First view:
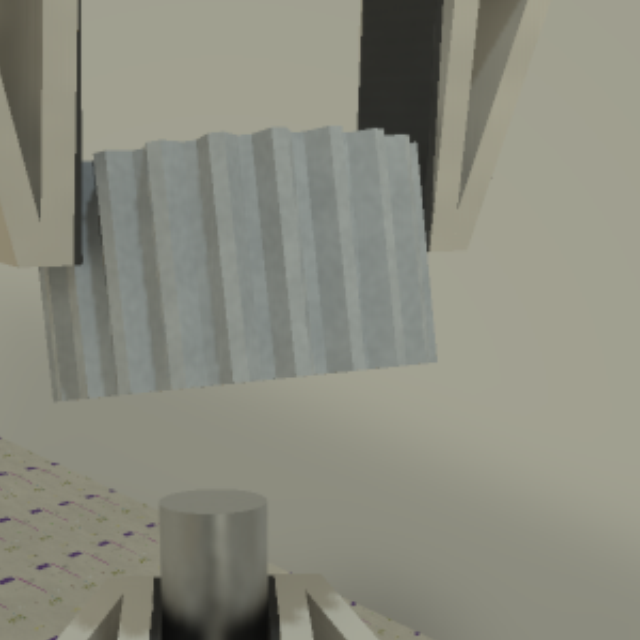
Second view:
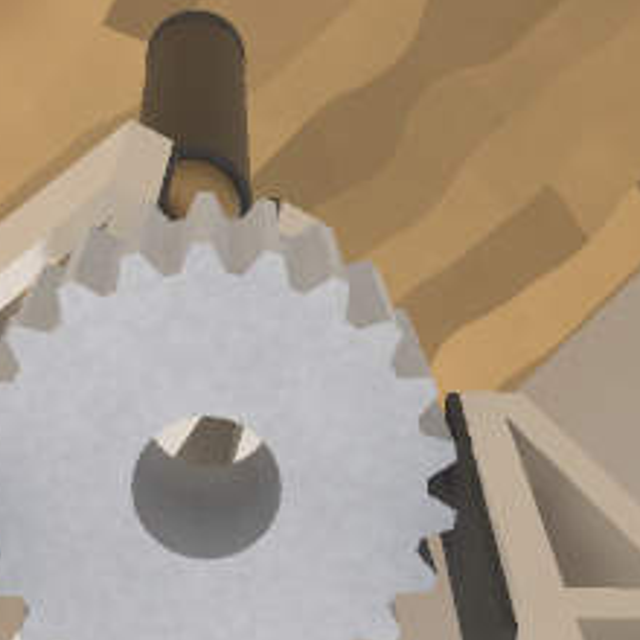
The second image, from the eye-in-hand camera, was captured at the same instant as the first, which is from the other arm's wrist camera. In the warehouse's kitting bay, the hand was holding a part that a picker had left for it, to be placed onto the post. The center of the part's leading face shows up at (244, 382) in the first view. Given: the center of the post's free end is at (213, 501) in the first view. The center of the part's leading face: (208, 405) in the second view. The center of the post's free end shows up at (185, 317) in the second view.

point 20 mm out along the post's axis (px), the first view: (209, 264)
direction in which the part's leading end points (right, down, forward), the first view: [0.10, 0.99, 0.05]
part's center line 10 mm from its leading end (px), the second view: (207, 449)
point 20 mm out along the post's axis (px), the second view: (181, 438)
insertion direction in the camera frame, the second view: [0.02, -0.34, 0.94]
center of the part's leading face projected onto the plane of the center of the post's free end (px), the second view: (209, 345)
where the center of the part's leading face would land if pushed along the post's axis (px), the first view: (246, 503)

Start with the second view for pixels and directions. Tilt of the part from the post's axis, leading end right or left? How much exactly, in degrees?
0.6 deg right

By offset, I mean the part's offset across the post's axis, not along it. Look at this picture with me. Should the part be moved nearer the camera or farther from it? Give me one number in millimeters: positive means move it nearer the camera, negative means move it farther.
+2.4 mm

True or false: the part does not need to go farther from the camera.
True

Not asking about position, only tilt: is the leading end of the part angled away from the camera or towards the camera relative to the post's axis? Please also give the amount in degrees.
9.5 deg away

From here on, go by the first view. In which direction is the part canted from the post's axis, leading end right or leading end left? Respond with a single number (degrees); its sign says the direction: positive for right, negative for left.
5.1

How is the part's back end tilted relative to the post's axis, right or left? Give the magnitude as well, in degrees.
5.1 deg left
